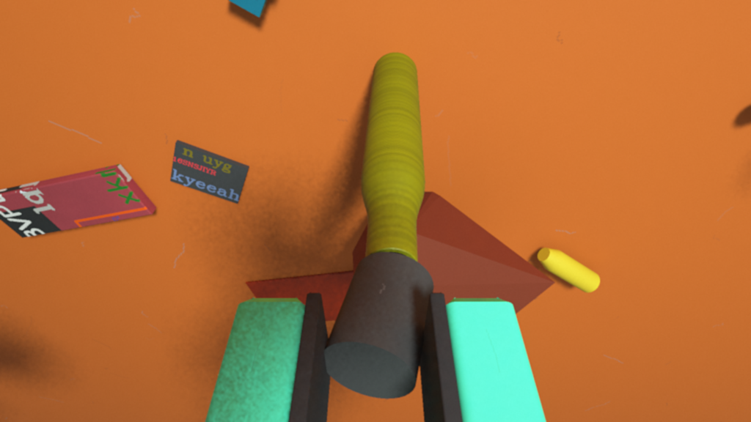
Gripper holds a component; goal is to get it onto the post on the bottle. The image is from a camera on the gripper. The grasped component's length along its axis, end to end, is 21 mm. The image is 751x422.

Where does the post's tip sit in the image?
(391, 266)
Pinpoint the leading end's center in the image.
(394, 280)
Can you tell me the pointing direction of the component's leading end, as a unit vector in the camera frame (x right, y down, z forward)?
[0.25, -0.61, 0.76]
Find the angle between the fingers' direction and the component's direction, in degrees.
15
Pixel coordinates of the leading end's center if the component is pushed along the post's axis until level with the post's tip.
(394, 267)
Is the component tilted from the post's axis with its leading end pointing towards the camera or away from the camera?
away
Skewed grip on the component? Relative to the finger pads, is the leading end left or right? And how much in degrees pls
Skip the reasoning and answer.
14° right
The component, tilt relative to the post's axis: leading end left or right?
right
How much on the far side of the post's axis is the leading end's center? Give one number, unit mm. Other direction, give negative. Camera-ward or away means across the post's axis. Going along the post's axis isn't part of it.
0
